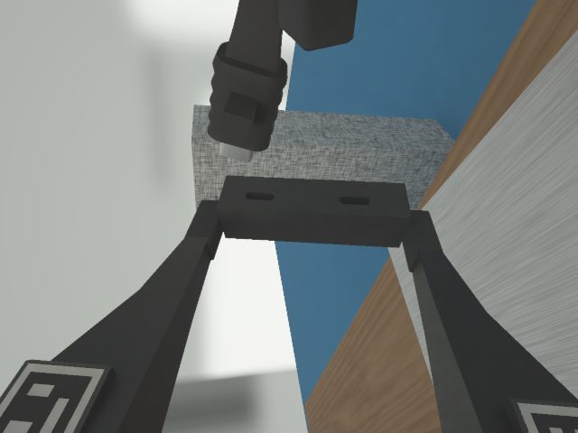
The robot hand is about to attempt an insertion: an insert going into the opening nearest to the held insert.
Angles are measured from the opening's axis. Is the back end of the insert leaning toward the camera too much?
Yes

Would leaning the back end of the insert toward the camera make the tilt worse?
Yes

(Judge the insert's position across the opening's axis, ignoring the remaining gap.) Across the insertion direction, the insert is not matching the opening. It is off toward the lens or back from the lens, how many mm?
Toward the lens, 2 mm.

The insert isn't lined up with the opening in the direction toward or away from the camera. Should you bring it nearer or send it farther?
Farther

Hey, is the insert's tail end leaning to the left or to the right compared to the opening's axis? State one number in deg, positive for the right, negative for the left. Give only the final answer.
15
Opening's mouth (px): [260, 195]
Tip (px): [235, 155]
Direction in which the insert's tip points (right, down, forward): [-0.26, 0.56, 0.78]
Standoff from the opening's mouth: 18 mm
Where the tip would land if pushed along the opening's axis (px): [244, 201]
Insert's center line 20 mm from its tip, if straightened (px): [222, 86]
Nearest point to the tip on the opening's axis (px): [254, 149]
